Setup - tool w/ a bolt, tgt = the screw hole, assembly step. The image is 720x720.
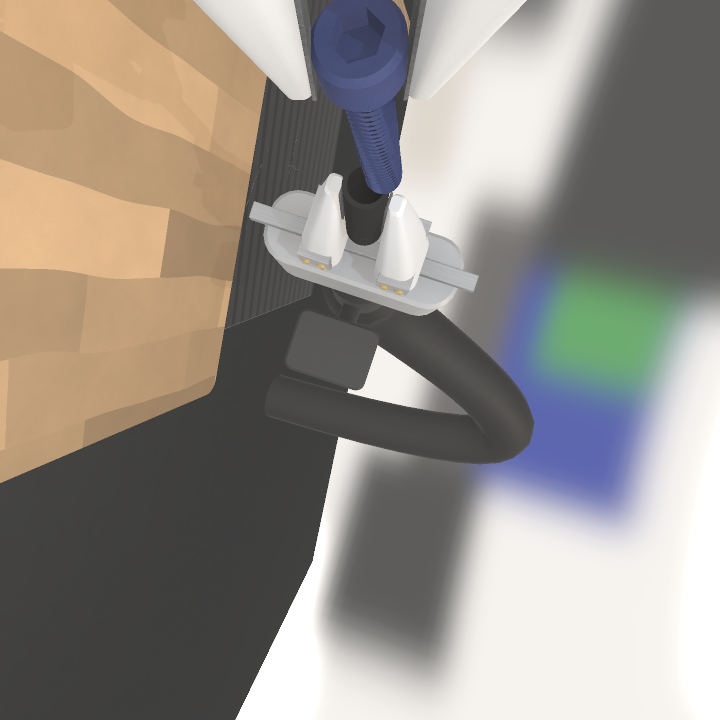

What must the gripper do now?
Tilt the bolt's back end 8° right, pivoting on its leading end. Shift the bolt 5.7 mm left and 0.6 mm towards the camera. Then guide it straight in.
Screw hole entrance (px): (366, 185)
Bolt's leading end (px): (384, 176)
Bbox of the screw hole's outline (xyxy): [347, 165, 385, 204]
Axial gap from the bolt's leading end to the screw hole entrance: 6.7 mm
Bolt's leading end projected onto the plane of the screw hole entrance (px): (382, 184)
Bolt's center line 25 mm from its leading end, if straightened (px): (389, 139)
